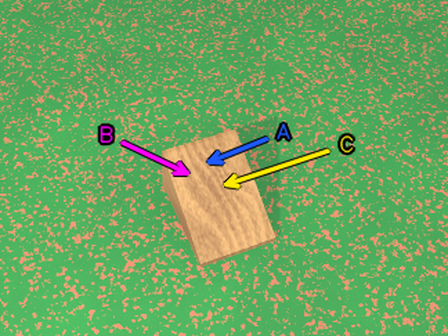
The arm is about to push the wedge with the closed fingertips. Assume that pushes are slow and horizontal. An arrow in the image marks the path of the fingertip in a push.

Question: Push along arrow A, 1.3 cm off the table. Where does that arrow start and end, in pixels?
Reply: From [266, 139] to [209, 161]

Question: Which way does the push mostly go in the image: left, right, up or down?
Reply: left

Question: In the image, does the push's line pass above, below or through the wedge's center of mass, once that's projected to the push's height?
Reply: Above it

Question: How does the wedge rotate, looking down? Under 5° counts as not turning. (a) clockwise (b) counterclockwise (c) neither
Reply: b
